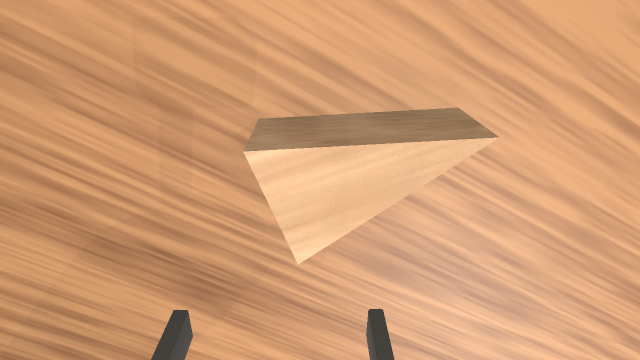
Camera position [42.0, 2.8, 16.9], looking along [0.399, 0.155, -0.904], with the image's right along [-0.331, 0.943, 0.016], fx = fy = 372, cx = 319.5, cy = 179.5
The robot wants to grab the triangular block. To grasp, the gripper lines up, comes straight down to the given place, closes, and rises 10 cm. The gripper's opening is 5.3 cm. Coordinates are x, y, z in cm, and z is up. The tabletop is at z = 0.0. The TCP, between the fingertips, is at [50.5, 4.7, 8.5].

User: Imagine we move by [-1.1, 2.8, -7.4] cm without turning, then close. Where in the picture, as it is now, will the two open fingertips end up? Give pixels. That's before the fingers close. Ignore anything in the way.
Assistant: [299, 199] and [409, 200]

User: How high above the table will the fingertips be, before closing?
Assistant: 1.1 cm

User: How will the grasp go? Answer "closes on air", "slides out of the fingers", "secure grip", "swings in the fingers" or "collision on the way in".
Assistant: collision on the way in

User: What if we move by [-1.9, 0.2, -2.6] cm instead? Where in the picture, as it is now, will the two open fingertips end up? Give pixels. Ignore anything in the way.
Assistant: [231, 226] and [383, 226]

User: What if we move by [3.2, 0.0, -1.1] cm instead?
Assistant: [183, 359] and [329, 358]

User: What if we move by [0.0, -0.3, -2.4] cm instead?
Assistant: [203, 267] and [350, 267]
